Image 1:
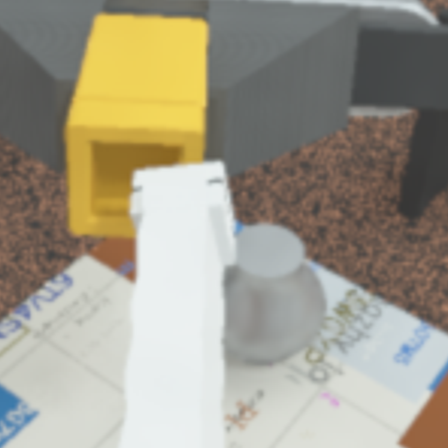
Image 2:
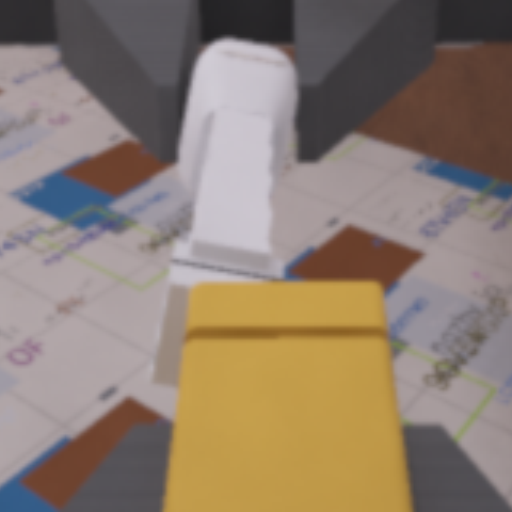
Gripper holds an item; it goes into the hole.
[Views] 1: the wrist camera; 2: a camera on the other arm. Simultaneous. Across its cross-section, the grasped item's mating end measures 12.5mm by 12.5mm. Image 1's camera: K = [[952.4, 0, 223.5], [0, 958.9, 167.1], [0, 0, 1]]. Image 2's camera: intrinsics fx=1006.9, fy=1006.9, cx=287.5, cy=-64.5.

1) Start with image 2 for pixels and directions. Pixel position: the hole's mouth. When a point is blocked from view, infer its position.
x=286, y=353
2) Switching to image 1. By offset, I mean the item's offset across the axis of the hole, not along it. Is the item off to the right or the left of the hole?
It's off to the right.
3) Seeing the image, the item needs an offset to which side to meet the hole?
The left
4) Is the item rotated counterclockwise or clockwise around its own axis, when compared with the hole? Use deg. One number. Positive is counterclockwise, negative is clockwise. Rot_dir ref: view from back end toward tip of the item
12
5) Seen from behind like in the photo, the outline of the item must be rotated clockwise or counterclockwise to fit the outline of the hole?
clockwise
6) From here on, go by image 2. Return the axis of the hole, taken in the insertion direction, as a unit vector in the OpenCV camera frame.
[0.01, 0.38, -0.93]
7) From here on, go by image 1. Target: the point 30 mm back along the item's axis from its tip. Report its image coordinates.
x=178, y=372
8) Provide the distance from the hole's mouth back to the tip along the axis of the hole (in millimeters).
1.8 mm
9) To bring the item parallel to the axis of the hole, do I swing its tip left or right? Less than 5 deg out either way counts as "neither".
neither
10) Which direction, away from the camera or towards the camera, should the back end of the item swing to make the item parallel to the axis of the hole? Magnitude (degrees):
towards, 12 deg
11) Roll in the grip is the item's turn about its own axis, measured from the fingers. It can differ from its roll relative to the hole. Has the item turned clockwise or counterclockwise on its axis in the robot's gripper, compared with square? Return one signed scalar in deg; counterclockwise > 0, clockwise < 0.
12
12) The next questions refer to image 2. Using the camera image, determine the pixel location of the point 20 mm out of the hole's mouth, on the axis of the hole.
x=286, y=230
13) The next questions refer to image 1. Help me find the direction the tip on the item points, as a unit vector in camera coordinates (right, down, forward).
[0.00, -0.69, 0.72]
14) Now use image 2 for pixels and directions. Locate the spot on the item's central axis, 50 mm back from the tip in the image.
x=234, y=157
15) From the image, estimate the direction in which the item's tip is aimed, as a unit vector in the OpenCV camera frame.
[0.01, 0.18, -0.98]
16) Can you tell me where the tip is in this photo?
x=215, y=343
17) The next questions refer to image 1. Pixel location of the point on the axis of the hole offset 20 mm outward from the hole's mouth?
x=122, y=270
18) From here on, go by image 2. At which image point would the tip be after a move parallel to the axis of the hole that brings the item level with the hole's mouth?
x=214, y=356
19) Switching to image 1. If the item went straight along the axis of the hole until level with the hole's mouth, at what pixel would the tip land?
x=186, y=188
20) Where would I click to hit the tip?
x=186, y=195
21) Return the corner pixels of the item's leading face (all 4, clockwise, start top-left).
x=137, y=170, x=220, y=161, x=232, y=219, x=153, y=227
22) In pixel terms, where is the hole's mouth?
x=134, y=184
